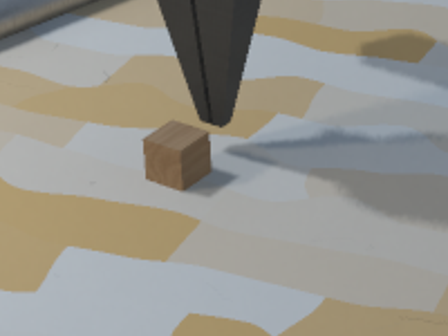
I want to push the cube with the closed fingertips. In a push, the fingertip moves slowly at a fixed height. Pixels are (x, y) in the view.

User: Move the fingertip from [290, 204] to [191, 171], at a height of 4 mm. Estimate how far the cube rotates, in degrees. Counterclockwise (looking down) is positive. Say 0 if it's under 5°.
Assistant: 0
